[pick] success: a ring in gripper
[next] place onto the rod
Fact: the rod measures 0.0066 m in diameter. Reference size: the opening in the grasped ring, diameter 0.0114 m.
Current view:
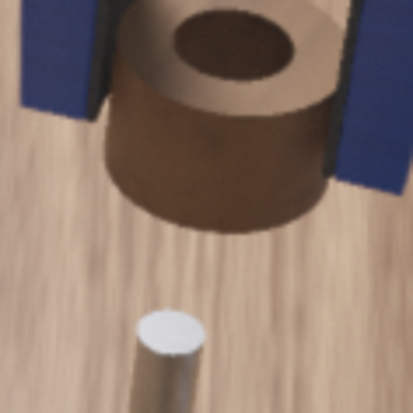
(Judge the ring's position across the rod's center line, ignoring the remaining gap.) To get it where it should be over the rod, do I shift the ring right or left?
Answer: left
